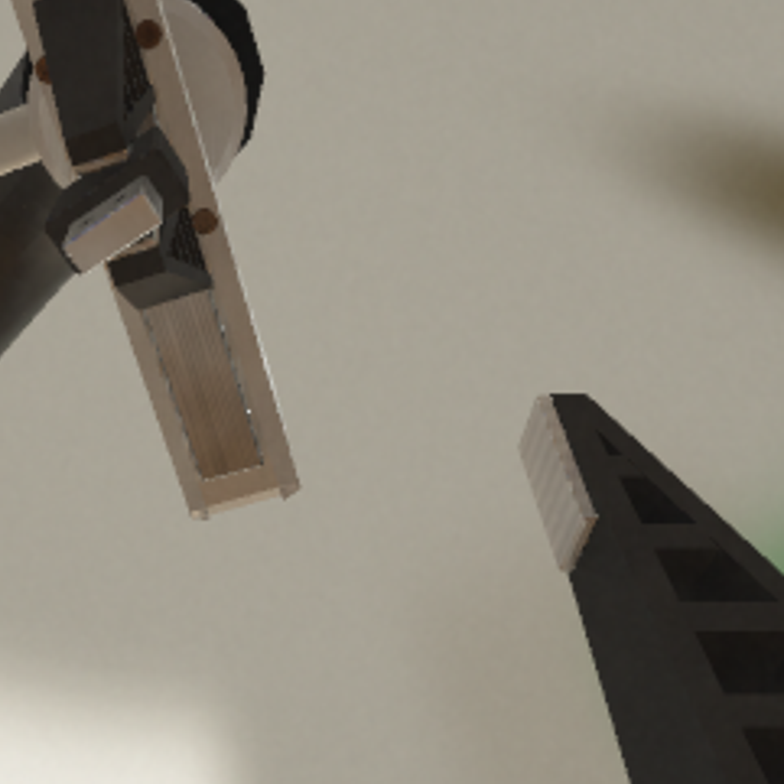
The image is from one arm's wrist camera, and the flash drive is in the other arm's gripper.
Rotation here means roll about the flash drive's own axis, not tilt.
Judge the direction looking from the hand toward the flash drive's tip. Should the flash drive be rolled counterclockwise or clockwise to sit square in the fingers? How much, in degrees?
Counterclockwise, 16°
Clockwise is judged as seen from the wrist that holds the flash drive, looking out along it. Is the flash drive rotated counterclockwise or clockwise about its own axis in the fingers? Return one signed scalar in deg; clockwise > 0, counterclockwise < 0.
16
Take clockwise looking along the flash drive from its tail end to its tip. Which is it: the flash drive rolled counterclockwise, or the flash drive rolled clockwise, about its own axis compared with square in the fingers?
Clockwise
